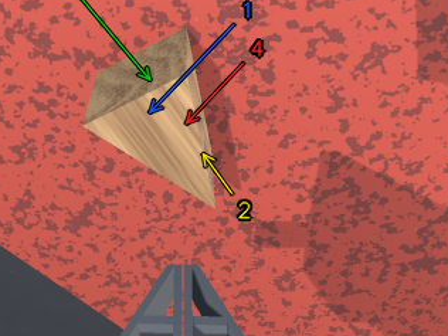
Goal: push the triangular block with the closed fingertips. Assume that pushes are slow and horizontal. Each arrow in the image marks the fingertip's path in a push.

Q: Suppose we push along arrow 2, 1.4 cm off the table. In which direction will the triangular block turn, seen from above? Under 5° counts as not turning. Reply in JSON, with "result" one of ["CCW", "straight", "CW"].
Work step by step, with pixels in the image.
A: The push goes from (232, 193) to (203, 154).
In the image, it goes mostly up.
The center of mass is at (164, 110). Projected to the push's height, it's at (164, 101).
The push's line passes through the center of mass.
Pushing up, through the center of mass, slides it with almost no turn.
Answer: {"result": "straight"}
